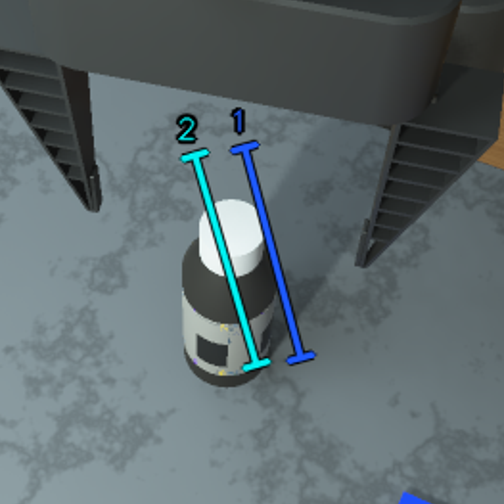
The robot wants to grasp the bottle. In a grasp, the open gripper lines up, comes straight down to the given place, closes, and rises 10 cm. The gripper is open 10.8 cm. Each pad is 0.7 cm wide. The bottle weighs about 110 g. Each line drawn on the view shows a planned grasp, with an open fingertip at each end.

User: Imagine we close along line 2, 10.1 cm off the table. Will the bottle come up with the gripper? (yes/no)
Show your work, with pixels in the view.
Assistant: Open fingertips: (194, 155) and (256, 364)
Way in: clear.
The fingers overlap it by 2.2 cm from their tips.
Width at the pads: 2.8 cm
Once gripped, the pads press on it about 25° from head-on.
Weight: about 110 g
Center of mass: (228, 300), 0.3 cm horizontally from the middle of where it's gripped
The pads can hold that.
Answer: yes
